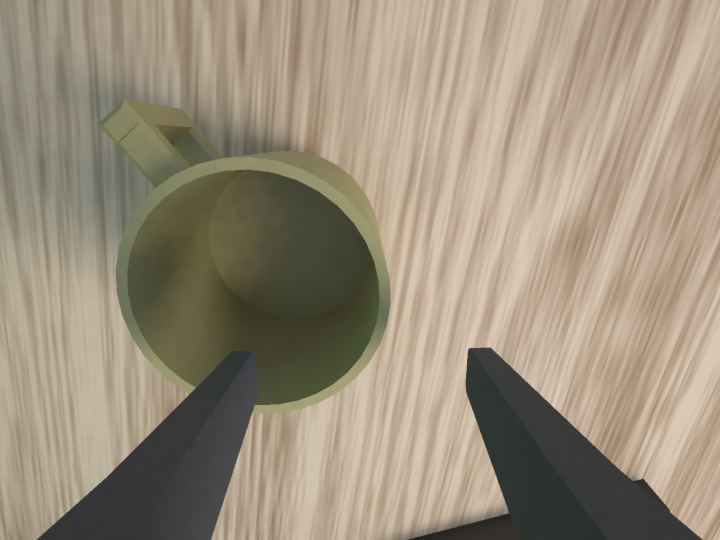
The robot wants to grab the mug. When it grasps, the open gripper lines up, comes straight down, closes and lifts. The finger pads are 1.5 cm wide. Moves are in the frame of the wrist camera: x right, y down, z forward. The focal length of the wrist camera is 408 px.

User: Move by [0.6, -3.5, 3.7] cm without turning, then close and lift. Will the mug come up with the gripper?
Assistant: Yes

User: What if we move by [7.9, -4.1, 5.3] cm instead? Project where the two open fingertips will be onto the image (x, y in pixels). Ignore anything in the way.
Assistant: [473, 244] and [619, 242]

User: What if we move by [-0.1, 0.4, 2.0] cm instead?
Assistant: [268, 369] and [448, 367]

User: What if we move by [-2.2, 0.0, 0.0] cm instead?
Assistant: [183, 370] and [392, 367]

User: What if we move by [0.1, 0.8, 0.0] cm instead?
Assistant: [261, 399] and [470, 396]

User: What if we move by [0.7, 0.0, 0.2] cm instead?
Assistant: [280, 369] and [486, 366]

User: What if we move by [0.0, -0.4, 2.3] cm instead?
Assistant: [273, 342] and [449, 340]

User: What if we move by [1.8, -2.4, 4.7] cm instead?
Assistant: [328, 285] and [479, 283]
